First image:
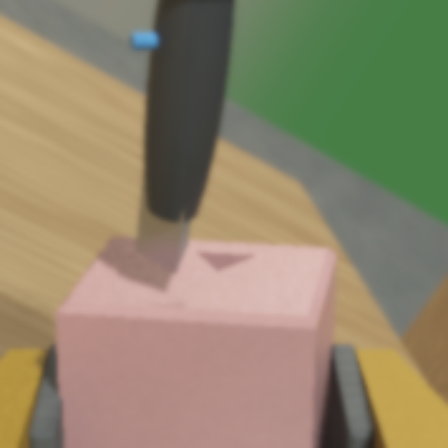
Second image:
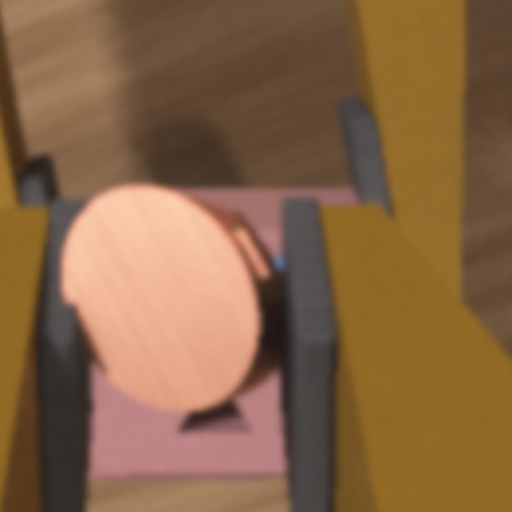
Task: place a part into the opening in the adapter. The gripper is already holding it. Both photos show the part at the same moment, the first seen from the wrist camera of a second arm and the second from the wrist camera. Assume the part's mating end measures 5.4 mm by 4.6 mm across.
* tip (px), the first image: x=166, y=258
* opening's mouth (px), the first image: x=223, y=259
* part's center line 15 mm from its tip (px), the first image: x=183, y=115
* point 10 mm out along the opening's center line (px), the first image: x=224, y=163
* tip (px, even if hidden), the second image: x=261, y=297
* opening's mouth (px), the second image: x=214, y=410
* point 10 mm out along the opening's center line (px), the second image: x=216, y=441
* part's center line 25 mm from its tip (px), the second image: x=220, y=297
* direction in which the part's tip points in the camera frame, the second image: [0.15, 0.02, 0.99]
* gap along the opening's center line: 3 mm
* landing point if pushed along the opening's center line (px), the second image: x=260, y=289
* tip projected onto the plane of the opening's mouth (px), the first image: x=166, y=292

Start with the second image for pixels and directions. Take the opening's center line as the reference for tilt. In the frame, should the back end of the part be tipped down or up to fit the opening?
down

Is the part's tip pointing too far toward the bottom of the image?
Yes

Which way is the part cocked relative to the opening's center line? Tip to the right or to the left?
right

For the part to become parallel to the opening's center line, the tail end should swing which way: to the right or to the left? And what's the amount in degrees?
8.7° right

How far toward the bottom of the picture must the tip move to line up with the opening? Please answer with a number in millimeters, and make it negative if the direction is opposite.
+10

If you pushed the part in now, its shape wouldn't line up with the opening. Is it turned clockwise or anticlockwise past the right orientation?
It's turned anticlockwise past it.

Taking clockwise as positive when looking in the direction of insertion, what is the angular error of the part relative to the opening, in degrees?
-29.6°
